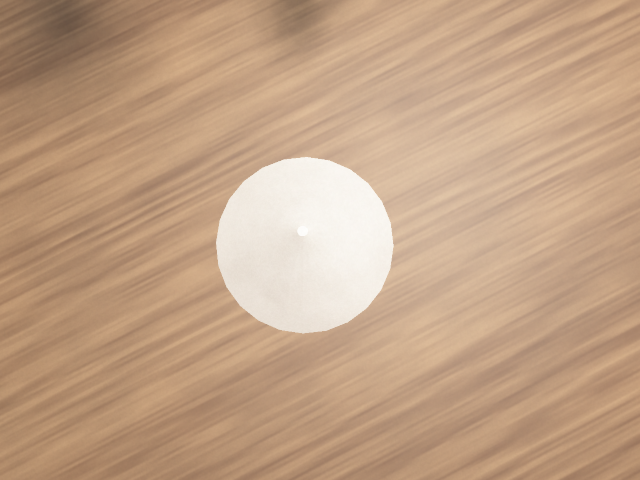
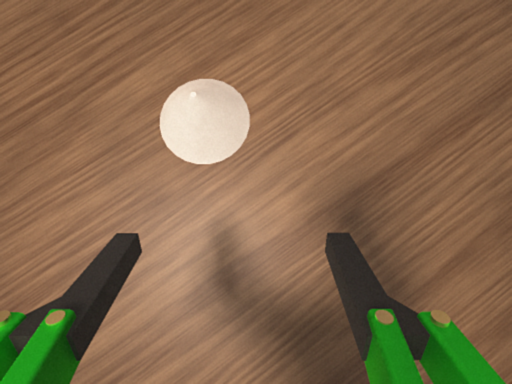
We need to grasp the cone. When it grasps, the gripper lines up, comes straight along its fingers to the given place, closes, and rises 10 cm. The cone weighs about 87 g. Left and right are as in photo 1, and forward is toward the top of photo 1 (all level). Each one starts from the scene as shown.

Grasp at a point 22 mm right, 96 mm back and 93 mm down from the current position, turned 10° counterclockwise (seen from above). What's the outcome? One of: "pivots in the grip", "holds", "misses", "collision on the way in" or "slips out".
misses

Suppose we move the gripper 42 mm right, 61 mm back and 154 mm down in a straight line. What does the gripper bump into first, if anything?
The table

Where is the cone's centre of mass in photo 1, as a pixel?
(304, 241)
